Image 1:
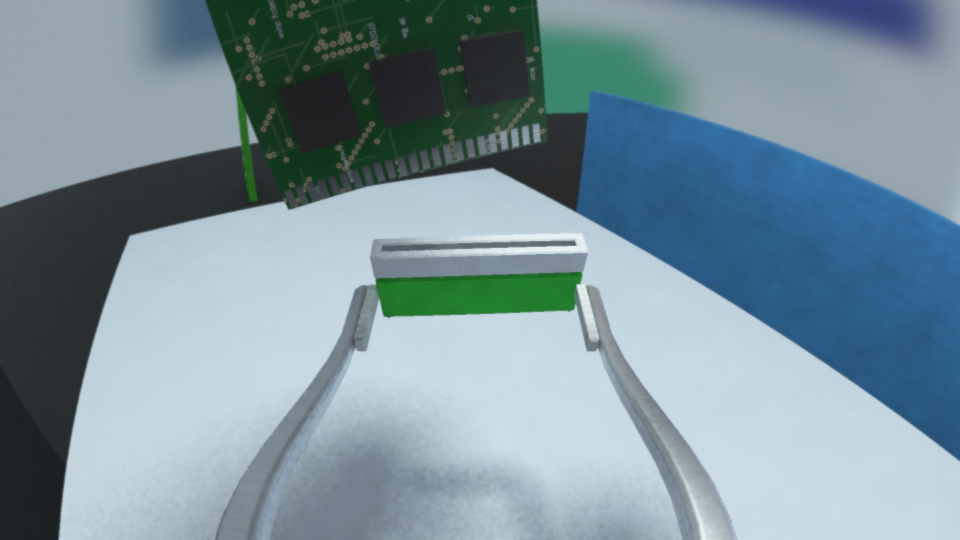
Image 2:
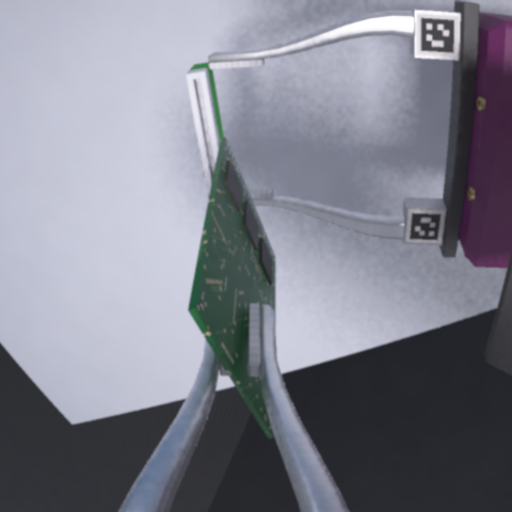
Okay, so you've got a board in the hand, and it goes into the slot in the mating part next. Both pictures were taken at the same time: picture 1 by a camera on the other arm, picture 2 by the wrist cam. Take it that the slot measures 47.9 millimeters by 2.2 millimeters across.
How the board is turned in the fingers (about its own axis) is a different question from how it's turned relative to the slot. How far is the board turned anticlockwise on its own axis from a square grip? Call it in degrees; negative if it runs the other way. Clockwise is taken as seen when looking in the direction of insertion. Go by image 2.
21
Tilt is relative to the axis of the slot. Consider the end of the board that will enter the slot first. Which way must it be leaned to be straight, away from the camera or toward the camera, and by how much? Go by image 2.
Away from the camera, 8°
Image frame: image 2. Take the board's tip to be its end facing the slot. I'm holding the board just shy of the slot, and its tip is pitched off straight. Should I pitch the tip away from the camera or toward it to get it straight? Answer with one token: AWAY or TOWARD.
AWAY
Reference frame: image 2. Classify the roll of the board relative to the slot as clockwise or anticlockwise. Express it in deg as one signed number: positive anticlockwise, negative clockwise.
12
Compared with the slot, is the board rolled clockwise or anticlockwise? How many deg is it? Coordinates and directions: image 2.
anticlockwise, 12 degrees
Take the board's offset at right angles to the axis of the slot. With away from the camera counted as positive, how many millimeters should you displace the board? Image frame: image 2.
-6.5 mm
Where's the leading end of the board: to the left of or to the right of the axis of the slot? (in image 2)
right
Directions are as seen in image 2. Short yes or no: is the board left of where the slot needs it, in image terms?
No
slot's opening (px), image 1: (479, 244)
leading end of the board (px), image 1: (417, 170)
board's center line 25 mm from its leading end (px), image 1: (384, 32)
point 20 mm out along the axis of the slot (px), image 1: (480, 175)
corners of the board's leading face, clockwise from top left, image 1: (291, 205), (542, 138), (545, 142), (291, 210)
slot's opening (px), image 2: (207, 142)
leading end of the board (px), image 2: (250, 201)
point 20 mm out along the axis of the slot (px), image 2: (201, 160)
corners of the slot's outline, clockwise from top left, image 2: (193, 79), (199, 78), (220, 200), (215, 200)
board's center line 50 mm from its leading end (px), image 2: (242, 316)
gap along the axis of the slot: 31.3 mm
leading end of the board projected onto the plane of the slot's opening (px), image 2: (252, 166)
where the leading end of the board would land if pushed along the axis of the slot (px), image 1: (429, 292)
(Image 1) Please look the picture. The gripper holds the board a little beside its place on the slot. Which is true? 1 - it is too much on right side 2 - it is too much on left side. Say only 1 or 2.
2
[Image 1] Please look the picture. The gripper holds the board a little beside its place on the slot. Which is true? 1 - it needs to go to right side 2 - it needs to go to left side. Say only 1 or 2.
1
